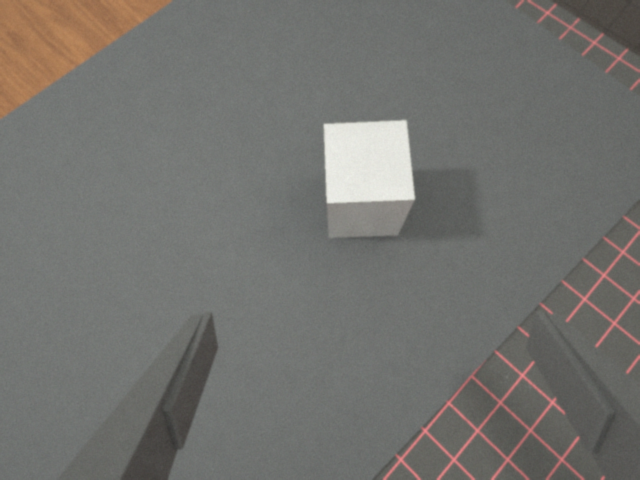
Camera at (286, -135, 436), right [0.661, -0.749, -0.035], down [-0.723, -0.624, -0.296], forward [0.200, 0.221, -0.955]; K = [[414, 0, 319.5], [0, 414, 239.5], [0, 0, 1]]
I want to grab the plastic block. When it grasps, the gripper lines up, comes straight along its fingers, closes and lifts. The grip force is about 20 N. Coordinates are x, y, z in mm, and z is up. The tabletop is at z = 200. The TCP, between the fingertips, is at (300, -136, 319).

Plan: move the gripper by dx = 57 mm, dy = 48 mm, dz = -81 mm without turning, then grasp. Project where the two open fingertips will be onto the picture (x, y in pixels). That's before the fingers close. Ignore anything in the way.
(272, 197) and (440, 195)

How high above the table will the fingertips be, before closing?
38 mm

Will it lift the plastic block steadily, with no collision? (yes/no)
yes
